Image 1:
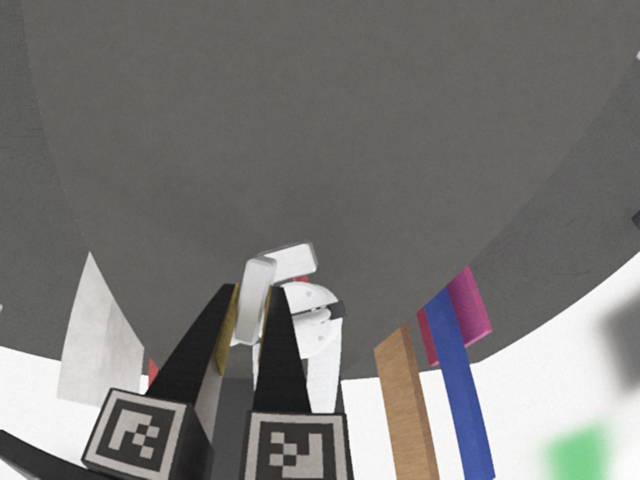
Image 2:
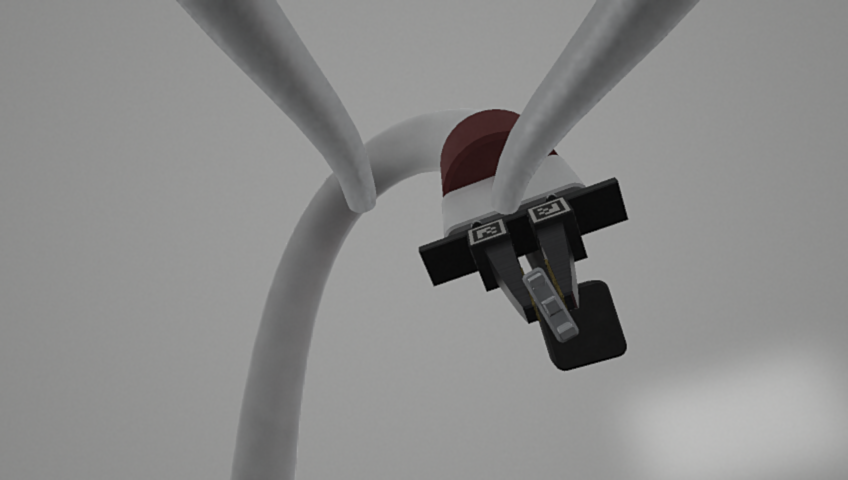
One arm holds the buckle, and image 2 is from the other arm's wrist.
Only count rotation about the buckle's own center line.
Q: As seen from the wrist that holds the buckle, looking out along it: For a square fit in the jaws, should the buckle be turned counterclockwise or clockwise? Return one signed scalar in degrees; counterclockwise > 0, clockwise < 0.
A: 10.9
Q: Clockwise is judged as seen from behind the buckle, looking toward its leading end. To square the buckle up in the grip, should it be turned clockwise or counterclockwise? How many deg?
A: Counterclockwise, 10.9°
